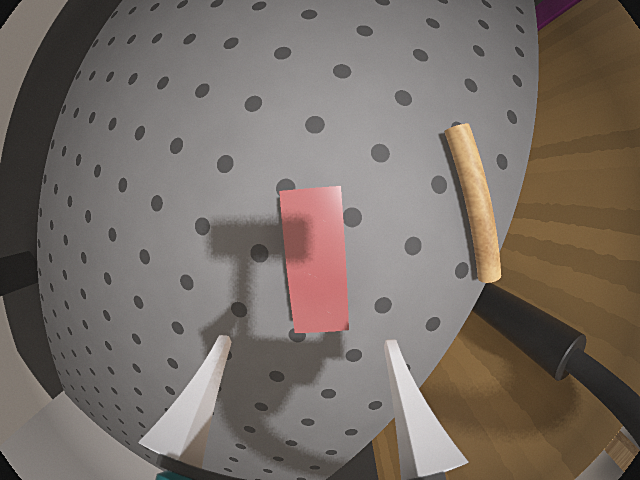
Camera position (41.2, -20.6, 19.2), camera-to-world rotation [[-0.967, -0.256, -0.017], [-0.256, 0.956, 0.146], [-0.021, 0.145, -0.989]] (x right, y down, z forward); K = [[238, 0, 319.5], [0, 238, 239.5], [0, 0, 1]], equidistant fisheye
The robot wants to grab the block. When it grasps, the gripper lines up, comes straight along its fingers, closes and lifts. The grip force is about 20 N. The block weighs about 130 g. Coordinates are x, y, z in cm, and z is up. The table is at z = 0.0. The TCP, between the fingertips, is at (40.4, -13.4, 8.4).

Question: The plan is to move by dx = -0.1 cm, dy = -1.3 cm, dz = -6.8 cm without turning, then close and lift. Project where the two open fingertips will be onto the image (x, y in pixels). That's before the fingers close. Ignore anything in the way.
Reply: (264, 281) and (372, 281)

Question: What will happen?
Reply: It's held firmly, and lifts cleanly.

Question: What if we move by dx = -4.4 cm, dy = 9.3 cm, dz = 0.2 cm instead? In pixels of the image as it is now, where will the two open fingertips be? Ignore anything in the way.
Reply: (278, 445) and (390, 443)

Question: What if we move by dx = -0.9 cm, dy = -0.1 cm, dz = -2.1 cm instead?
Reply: (254, 324) and (390, 325)

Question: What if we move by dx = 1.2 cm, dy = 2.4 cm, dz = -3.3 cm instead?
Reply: (227, 337) and (346, 343)

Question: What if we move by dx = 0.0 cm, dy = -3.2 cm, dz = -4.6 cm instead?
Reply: (260, 266) and (385, 266)
